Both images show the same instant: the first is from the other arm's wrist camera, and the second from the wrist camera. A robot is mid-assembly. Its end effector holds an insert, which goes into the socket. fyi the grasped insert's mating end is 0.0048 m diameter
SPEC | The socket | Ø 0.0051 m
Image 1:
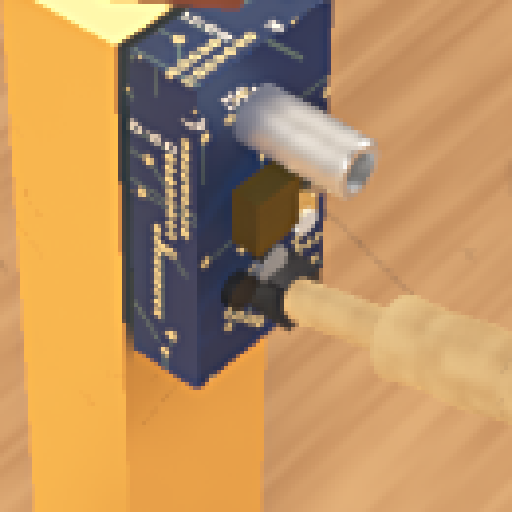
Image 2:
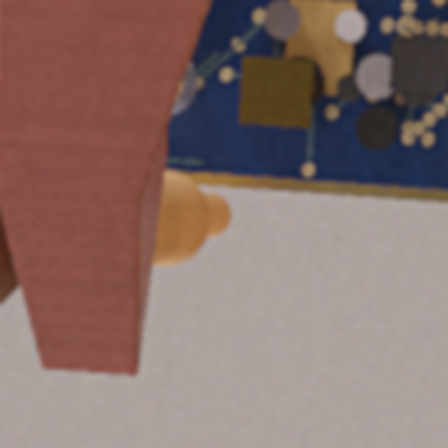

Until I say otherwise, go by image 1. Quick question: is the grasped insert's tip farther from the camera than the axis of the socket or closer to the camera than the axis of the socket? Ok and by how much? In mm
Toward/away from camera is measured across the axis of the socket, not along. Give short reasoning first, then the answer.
Tip at (297,298), socket at (360,171)
Gap along the axis ≈ 2.8 mm
Pushed straight in, it lands at (277,286)
Its miss has a component of 12.9 px closer to the camera
Scale that way ≈ 4.1 px/mm
Offset = 12.9 / 4.1 = 3.1 mm
Answer: closer, 3.1 mm

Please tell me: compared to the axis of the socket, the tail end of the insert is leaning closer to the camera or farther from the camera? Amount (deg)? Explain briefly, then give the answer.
If it were straight, the insert would be seen about 63° from end-on
It's seen about 54° from end-on
Its tail end leans 63 - 54 = 9° closer to the camera, so its tip points farther from the camera
Answer: closer, 9°

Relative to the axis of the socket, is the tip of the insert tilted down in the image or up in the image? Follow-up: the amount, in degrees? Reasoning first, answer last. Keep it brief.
Tip at (297,298)
20 mm back along its center line: (442,353)
If it were straight, that would be at (443,387)
The difference has a component of 29.6 px up in the image
At about 9.48 px/mm, that's 29.6 / 9.48 = 3.1 mm
Its tail end leans asin(3.1 / 20) = 9° that way, so its tip points down in the image
Answer: down, 9°

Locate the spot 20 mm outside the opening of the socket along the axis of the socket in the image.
(506,253)

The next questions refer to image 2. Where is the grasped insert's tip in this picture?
(210,214)

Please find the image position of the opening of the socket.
(148,78)

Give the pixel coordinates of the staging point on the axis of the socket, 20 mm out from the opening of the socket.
(122,72)

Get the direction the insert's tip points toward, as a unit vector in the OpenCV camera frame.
[0.25, -0.16, 0.95]

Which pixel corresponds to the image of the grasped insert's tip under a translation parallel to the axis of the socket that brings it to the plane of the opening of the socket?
(213,213)

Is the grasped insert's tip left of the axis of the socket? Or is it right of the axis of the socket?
right

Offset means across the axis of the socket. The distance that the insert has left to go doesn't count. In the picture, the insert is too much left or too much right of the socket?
Too much right

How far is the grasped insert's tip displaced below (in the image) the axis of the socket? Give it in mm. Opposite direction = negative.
14.5

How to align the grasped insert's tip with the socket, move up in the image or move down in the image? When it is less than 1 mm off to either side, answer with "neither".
up
